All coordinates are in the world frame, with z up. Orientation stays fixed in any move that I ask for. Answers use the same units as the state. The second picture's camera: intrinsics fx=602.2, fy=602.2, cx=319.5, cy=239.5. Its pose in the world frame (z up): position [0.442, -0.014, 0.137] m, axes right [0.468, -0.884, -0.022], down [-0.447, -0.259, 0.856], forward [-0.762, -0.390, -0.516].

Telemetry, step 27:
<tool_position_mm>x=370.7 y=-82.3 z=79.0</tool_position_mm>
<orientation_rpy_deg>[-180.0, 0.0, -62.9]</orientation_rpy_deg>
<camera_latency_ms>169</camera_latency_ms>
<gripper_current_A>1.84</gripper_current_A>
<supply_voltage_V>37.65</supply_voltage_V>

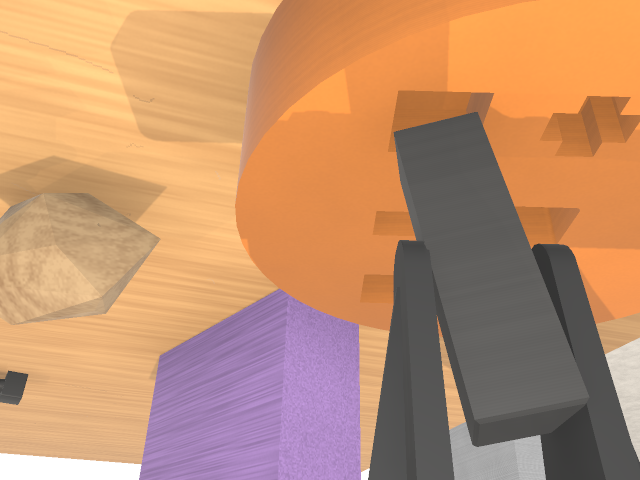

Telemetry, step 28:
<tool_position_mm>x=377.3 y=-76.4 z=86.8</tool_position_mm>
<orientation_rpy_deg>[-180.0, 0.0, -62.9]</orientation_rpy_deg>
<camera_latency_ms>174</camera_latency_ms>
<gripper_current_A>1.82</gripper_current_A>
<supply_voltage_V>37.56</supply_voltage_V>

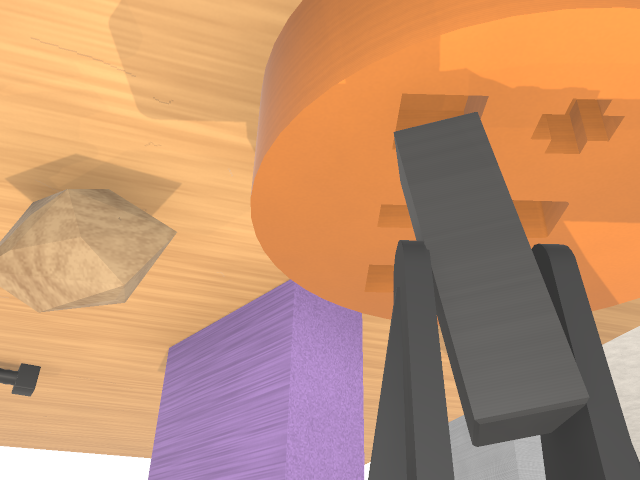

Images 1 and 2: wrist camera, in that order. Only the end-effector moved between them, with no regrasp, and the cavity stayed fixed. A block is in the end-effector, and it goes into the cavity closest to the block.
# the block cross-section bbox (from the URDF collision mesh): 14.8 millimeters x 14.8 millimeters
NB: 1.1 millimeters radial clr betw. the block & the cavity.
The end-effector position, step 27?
x=370.7 y=-82.3 z=79.0

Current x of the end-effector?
377.3 mm

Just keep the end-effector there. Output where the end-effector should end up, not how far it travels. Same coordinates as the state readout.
x=377.3 y=-76.4 z=86.8
